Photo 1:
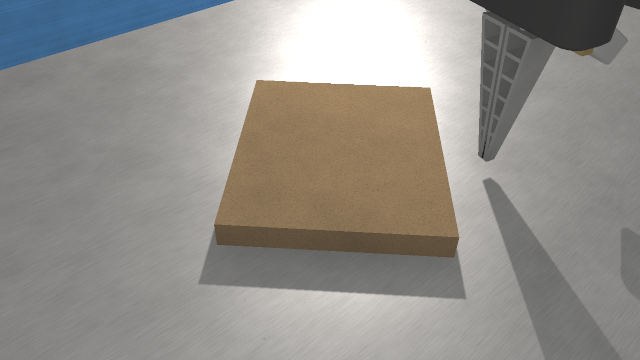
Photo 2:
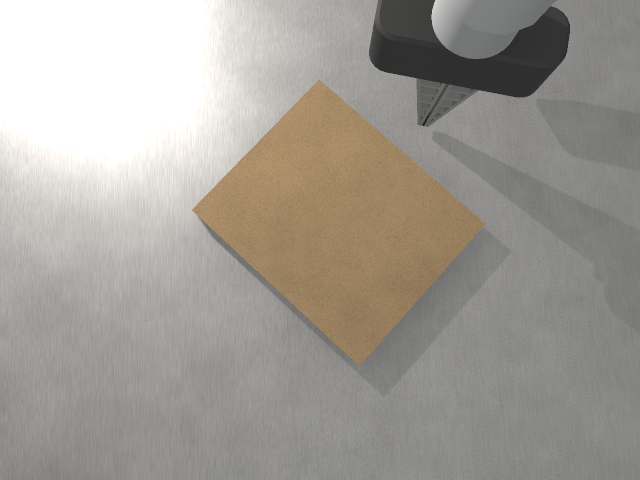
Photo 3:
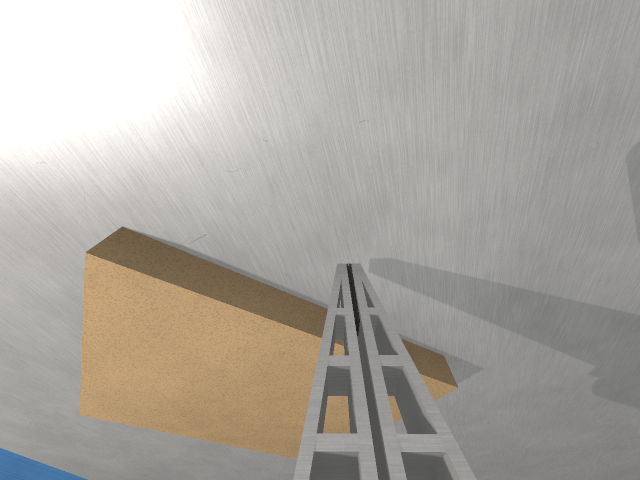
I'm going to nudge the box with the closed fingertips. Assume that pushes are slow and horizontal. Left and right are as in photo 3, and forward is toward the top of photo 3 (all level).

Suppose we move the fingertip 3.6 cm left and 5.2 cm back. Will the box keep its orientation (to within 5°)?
Yes.

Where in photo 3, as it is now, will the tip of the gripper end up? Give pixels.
(278, 340)

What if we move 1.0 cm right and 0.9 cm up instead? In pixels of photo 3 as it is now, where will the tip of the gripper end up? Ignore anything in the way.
(373, 285)
